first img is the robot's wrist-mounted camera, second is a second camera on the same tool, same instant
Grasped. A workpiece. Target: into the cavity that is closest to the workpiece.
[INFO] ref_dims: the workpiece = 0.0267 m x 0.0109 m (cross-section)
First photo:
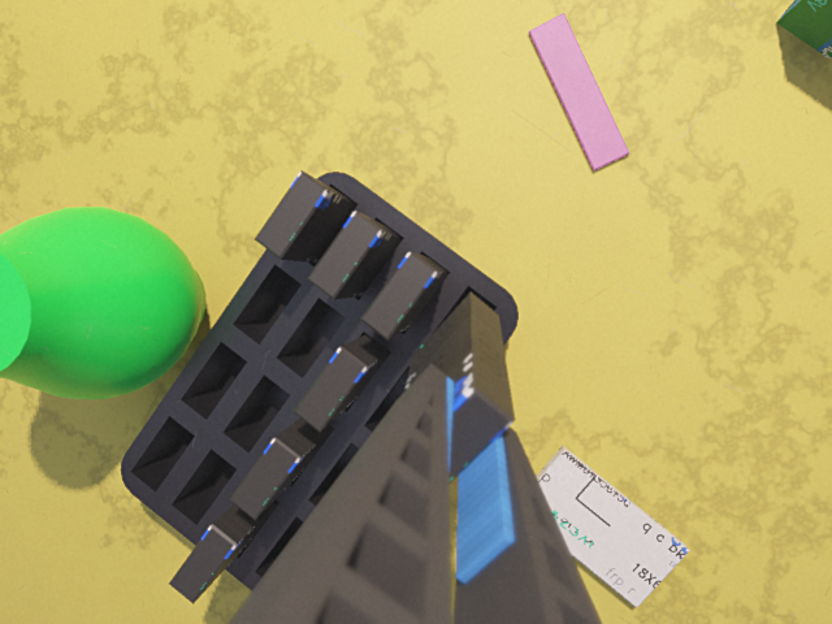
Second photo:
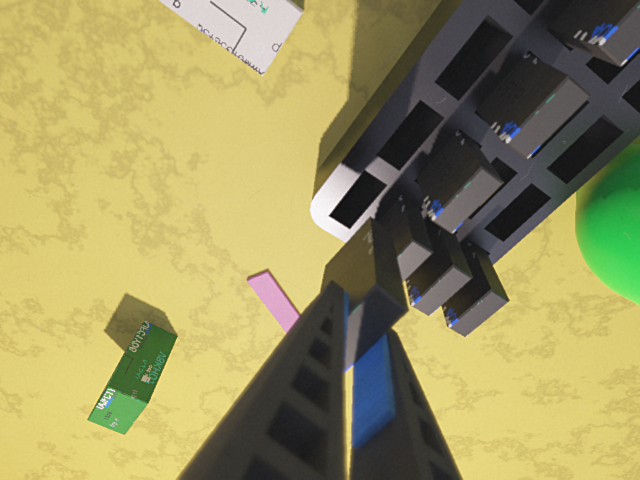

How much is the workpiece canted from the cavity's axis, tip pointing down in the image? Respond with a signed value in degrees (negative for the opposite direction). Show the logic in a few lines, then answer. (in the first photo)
Tip at (455, 334)
30 mm back along its center line: (452, 375)
If it were straight, that would be at (448, 346)
The difference has a component of 30.2 px down in the image
At about 3.96 px/mm, that's 30.2 / 3.96 = 7.6 mm
Its rear end leans asin(7.6 / 30) = 15° that way, so its tip points up in the image
Answer: -15
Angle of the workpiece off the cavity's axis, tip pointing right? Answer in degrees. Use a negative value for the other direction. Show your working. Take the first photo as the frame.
Tip at (455, 334)
30 mm back along its center line: (452, 375)
If it were straight, that would be at (448, 346)
The difference has a component of 3.8 px right
At about 3.98 px/mm, that's 3.8 / 3.98 = 1.0 mm
Its rear end leans asin(1.0 / 30) = 2° that way, so its tip points left
Answer: -2
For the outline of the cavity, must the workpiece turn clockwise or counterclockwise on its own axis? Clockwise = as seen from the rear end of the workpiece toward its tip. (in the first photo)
Counterclockwise
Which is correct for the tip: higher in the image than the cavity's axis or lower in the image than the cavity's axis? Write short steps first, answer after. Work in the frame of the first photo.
Tip at (455, 334), cavity at (459, 327)
Gap along the axis ≈ 38.5 mm
Pushed straight in, it lands at (460, 325)
Its miss has a component of 2.7 px up in the image
Scale that way ≈ 2.71 px/mm
Offset = 2.7 / 2.71 = 1.0 mm
Answer: Higher
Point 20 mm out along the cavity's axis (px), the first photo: (456, 332)
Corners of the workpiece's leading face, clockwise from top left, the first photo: (471, 294), (495, 314), (439, 373), (416, 354)
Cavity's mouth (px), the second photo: (356, 201)
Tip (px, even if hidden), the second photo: (357, 249)
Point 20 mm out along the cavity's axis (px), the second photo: (358, 222)
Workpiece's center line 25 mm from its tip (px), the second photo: (357, 273)
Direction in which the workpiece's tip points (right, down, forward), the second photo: [0.09, -0.31, 0.95]
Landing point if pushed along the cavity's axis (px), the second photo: (355, 202)
